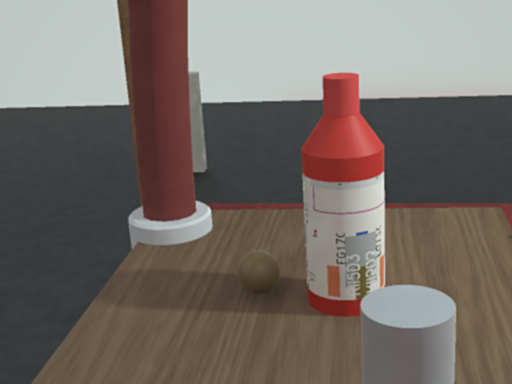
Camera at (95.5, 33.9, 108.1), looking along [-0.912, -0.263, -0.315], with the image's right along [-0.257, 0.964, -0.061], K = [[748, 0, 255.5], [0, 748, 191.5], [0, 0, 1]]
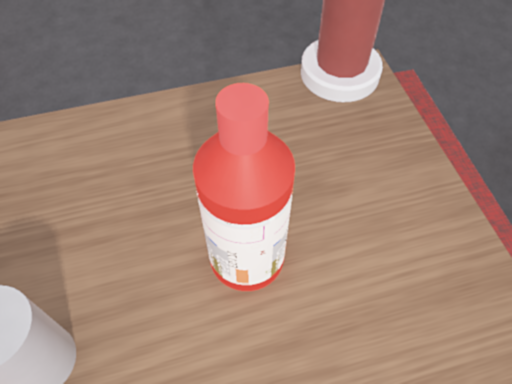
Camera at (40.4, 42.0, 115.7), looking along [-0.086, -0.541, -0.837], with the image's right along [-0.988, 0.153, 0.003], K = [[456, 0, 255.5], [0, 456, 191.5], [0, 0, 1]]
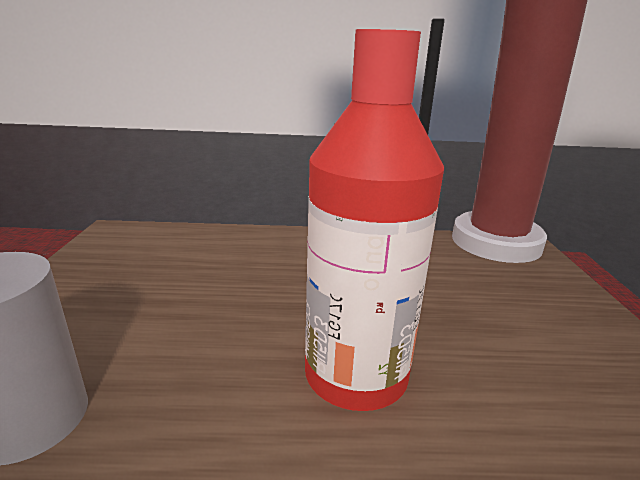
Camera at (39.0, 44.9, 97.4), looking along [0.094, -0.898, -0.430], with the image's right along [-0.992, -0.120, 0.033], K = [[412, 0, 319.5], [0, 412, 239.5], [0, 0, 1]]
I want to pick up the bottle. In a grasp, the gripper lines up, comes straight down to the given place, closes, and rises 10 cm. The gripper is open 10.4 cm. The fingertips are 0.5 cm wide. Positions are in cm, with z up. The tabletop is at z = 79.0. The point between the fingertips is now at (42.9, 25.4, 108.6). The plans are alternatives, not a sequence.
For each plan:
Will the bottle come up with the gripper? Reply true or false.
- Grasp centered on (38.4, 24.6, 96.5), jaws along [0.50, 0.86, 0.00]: true
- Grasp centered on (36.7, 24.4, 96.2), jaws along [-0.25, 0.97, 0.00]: false
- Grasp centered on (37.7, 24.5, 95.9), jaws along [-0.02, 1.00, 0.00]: true
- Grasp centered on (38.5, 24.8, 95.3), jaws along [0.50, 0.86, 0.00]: true
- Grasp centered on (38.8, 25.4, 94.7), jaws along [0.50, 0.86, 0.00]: true
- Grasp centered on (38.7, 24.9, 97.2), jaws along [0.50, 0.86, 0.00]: true
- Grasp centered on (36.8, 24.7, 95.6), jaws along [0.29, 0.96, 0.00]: false
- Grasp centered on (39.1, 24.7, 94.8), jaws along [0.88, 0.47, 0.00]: true
